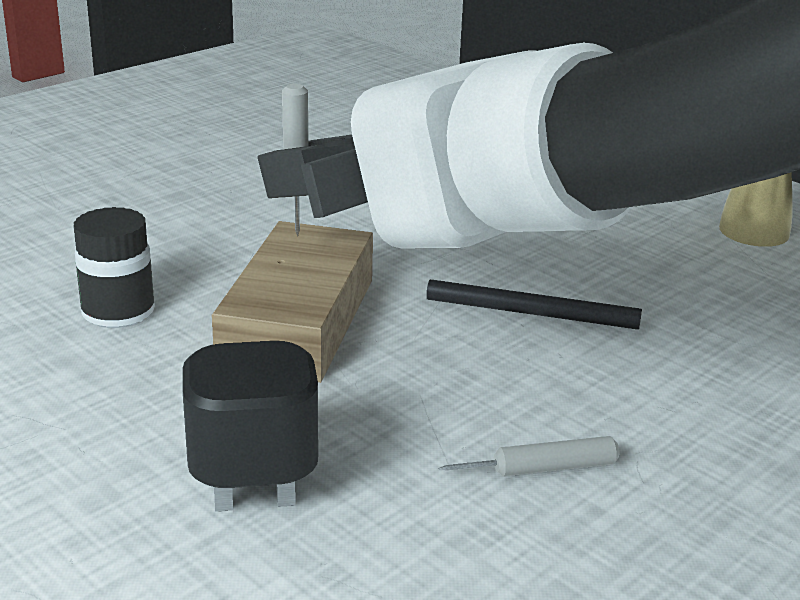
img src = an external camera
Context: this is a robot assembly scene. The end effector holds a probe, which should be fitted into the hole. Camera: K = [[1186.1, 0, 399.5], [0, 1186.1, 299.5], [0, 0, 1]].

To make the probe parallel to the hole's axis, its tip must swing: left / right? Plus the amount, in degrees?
0°
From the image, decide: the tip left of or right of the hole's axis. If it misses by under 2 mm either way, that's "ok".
right
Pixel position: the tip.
(297, 236)
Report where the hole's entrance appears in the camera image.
(281, 261)
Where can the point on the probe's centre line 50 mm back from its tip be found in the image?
(295, 130)
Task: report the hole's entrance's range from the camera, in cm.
53.5 cm
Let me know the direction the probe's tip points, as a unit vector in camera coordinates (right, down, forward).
[-0.03, 0.87, 0.49]
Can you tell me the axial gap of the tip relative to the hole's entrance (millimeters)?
12 mm
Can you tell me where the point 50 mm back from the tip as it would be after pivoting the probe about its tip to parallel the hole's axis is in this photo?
(296, 130)
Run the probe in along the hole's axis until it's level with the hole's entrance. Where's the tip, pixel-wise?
(297, 261)
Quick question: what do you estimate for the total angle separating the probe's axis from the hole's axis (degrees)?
0°
